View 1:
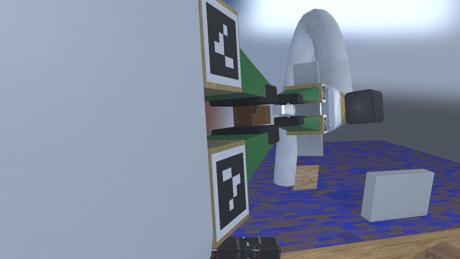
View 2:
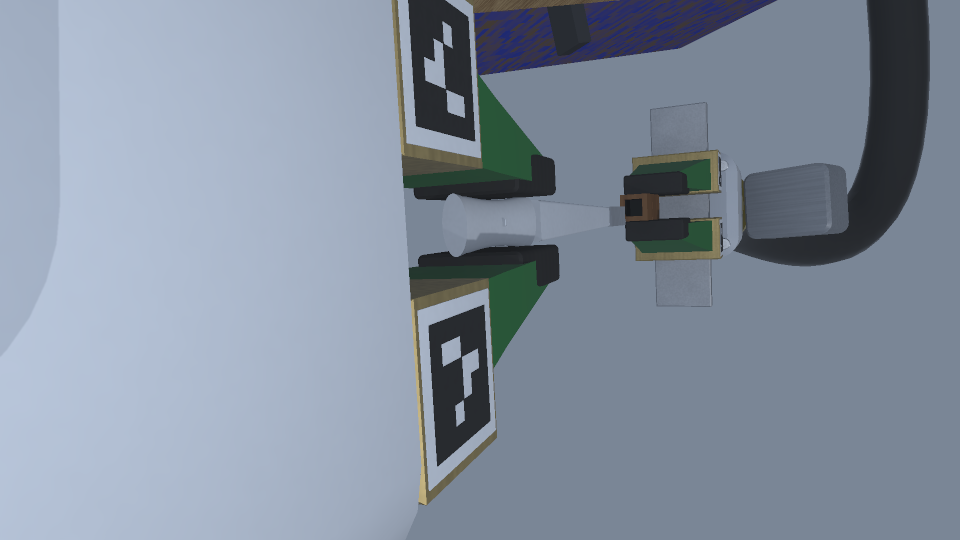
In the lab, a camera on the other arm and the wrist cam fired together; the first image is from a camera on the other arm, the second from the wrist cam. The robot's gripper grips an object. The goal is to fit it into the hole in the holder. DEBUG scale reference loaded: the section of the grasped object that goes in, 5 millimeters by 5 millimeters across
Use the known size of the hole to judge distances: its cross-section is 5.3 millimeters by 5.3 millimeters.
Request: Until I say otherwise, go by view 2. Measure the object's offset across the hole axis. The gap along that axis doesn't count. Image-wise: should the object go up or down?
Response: Up
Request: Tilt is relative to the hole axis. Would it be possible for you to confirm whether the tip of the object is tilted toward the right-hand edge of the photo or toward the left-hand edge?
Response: It is tilted toward the right-hand edge.
